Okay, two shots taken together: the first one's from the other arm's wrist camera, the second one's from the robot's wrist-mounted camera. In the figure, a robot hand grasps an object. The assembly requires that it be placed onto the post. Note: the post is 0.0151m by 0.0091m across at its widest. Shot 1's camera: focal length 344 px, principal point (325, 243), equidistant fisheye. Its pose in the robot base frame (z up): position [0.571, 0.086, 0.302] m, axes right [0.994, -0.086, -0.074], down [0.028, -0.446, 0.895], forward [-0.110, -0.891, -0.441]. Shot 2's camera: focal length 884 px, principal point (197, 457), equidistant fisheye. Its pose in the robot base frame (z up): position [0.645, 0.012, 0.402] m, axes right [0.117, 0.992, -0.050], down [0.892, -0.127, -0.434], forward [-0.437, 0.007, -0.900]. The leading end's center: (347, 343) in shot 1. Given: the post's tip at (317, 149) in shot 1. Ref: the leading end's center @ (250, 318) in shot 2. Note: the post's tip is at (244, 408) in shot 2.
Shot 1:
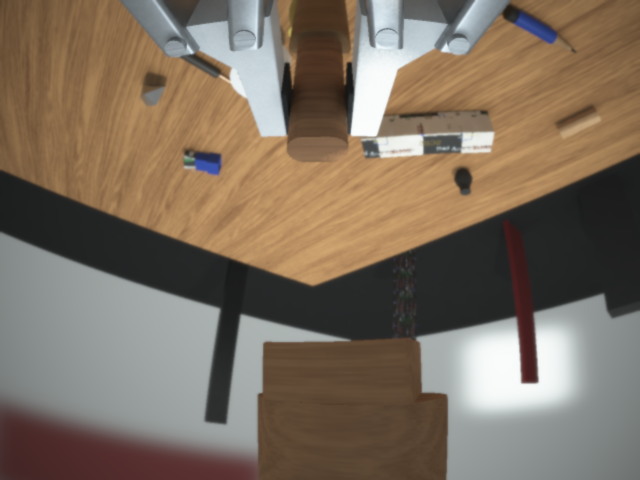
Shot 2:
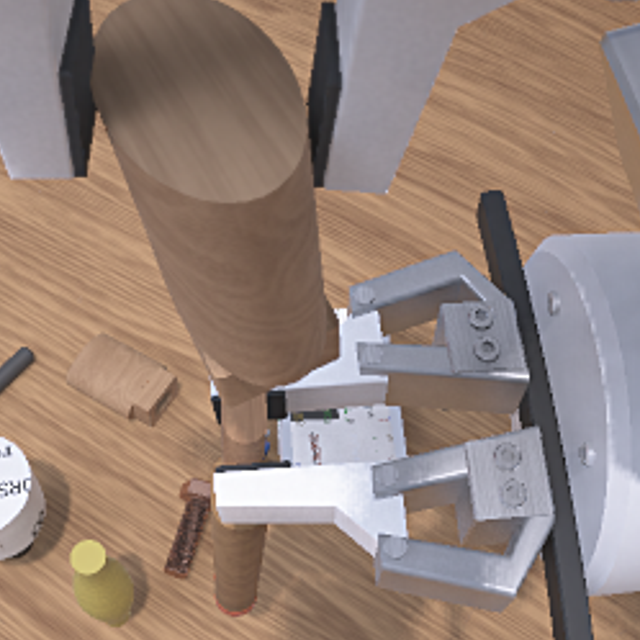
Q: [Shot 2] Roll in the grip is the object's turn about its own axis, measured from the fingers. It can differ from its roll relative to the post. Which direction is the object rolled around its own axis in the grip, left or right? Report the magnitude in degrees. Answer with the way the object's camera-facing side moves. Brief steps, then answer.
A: Across its leading end, its midline runs from (193, 343) to (307, 292)
Square in the fingers, that would run from (189, 320) to (313, 315)
So it's rolled about 25° right
Answer: 25° right
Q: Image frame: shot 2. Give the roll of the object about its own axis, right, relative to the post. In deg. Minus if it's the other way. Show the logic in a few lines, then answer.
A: Across its leading end, its midline runs from (193, 343) to (307, 292)
Matched to the post, that would run from (189, 325) to (313, 311)
So it's rolled about 21° right
Answer: 21
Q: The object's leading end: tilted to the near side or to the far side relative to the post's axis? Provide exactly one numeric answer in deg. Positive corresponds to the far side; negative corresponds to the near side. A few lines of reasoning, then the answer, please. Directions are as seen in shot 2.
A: If it were straight, the object would be seen about 31° from end-on
It's seen about 31° from end-on
Its rear end leans 31 - 31 = 0°
Answer: 0
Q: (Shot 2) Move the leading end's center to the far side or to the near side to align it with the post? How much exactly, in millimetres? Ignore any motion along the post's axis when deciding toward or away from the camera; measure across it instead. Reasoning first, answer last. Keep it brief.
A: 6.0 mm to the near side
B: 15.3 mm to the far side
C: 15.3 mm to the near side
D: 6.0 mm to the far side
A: Shot 2: leading end at (250, 318), post at (244, 408)
Shot 1: leading end at (347, 343), post at (317, 149)
Let g be the gap along the axis, d the offset away from shot 2's camera, and s the offset to the right in shot 2
s ≈ 0.4 mm
In shot 2 it looks 13.8 mm out along the axis: 0.42 g + 0.91 d = 13.8
In shot 1 it looks 33.5 mm out along the axis: 0.73 g - 0.05 d - 0.68 s = 33.5
Solving: g = 45.9 mm, d = -6.0 mm
Answer: D
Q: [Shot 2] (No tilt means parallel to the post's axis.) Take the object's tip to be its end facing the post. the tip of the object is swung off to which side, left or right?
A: right
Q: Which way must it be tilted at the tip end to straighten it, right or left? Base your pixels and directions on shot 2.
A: left
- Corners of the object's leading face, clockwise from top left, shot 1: (259, 341), (410, 337), (421, 341), (305, 345)
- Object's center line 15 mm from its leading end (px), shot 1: (347, 424)
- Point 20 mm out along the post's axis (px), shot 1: (316, 220)
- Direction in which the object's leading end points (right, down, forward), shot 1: [0.00, -0.95, 0.32]
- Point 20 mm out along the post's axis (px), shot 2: (246, 362)
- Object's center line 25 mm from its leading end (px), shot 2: (227, 221)
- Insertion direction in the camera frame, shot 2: [0.03, 0.37, 0.93]
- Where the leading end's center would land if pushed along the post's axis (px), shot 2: (244, 435)
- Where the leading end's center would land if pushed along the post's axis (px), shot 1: (341, 150)
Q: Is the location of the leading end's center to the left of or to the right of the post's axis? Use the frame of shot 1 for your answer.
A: Right
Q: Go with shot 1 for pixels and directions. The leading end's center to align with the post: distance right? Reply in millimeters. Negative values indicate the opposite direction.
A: -5.9
